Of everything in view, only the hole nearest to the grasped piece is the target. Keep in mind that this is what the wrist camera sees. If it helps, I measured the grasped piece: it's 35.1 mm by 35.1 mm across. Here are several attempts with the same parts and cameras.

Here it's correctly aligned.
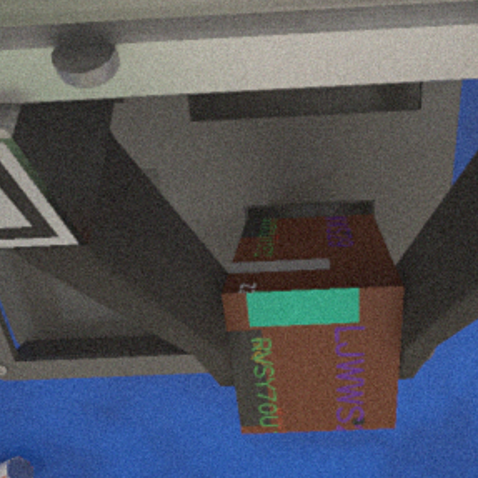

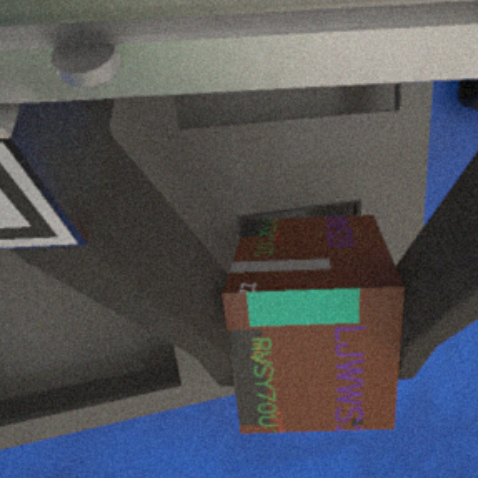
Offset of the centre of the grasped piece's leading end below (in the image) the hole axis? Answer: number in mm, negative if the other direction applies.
-0.3

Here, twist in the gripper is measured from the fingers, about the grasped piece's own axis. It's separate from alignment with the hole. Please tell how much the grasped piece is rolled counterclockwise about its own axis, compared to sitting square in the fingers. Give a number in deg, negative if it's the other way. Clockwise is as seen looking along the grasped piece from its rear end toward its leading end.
-1

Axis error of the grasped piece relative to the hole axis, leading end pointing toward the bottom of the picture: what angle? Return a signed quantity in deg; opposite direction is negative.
-2

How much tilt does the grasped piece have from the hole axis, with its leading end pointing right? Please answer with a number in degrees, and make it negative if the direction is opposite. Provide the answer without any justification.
20
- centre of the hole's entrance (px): (304, 270)

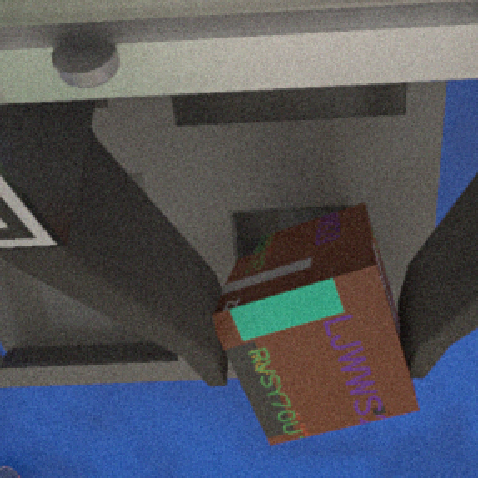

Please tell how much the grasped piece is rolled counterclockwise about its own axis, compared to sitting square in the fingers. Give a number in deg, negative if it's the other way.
17

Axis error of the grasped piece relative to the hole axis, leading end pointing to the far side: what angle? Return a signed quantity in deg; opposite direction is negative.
0

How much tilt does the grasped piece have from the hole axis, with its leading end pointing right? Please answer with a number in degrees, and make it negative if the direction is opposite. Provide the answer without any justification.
4
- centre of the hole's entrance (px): (298, 270)

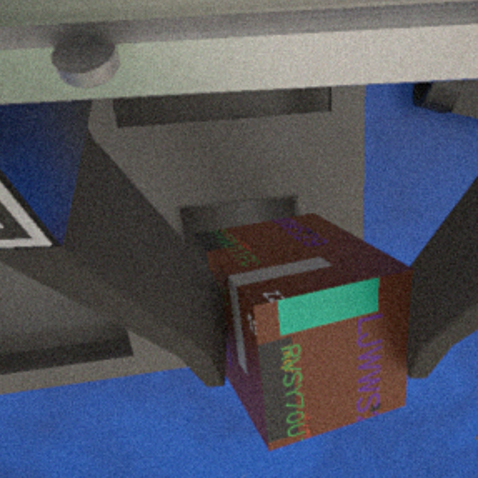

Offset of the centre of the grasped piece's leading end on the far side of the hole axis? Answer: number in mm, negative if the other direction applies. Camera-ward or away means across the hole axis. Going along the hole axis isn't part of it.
-0.5

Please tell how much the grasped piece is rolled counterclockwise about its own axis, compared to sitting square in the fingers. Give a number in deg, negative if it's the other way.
0

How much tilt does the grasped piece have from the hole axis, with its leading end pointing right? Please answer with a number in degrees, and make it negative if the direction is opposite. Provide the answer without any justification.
-13
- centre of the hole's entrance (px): (244, 258)

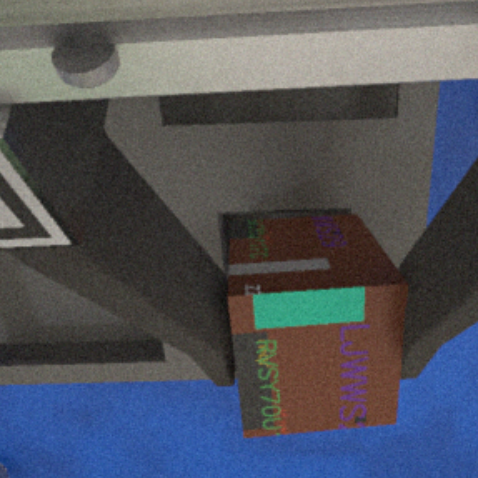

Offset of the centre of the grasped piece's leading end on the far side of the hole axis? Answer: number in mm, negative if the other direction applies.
-1.3

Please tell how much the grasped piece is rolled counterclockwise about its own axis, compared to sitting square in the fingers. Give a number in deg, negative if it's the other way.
-1

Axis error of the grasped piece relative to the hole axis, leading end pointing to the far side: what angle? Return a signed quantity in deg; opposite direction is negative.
0

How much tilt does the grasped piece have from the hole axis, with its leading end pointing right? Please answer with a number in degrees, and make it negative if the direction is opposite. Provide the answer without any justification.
-6
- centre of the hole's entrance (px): (287, 272)

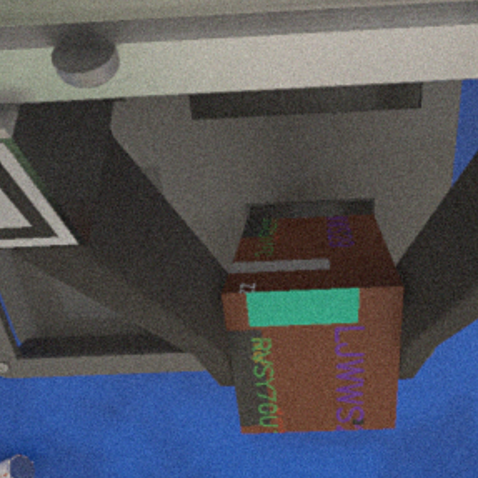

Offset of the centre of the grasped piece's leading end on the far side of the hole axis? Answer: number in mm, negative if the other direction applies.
0.3

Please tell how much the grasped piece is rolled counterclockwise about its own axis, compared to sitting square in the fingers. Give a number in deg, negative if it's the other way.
0

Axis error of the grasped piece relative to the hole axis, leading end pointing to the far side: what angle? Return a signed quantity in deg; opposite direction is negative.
0

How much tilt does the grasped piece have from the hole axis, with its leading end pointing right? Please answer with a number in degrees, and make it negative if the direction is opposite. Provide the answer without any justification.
0
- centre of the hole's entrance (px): (311, 262)

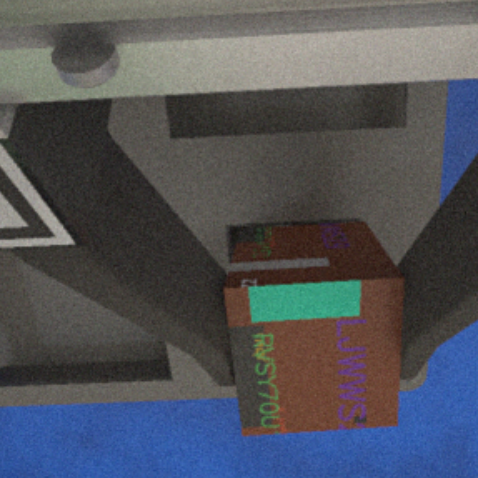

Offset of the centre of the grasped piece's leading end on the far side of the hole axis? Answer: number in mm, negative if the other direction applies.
-0.8

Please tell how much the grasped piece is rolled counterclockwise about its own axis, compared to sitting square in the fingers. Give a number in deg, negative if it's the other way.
0

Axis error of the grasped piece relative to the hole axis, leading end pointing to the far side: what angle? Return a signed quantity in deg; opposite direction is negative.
0

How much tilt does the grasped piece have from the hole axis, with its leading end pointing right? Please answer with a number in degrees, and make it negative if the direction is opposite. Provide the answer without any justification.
-3
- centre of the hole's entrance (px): (296, 285)

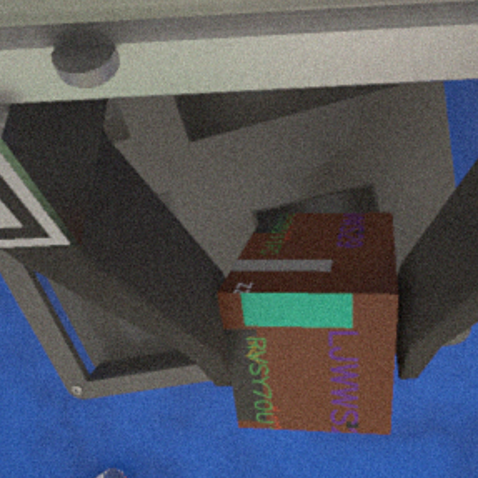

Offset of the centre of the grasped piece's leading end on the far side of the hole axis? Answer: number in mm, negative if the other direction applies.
-0.8

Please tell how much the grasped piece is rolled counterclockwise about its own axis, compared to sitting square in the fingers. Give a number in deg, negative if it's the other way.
0

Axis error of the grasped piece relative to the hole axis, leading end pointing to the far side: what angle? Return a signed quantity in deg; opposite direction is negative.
-2

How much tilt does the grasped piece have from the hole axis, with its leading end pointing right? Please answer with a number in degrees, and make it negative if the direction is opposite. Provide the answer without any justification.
-1
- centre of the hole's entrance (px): (325, 257)
